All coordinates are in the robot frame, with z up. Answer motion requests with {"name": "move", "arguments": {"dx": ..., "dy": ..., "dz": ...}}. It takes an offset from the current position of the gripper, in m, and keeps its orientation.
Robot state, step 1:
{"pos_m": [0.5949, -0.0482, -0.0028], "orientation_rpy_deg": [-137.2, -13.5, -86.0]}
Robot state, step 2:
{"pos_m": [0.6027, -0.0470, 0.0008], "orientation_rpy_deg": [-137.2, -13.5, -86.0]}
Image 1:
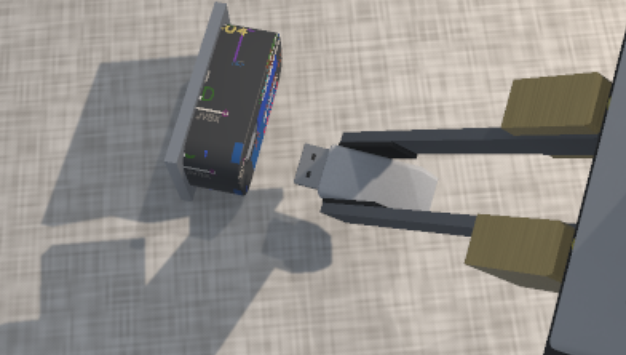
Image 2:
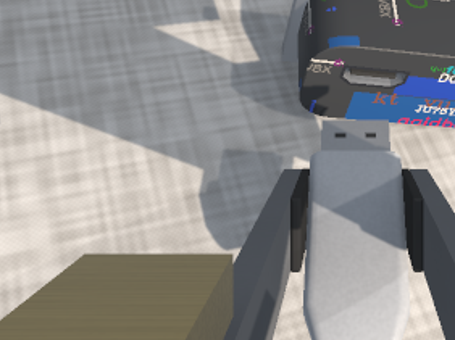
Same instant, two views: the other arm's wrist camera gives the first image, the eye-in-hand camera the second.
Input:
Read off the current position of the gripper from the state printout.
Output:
[0.6027, -0.0470, 0.0008]
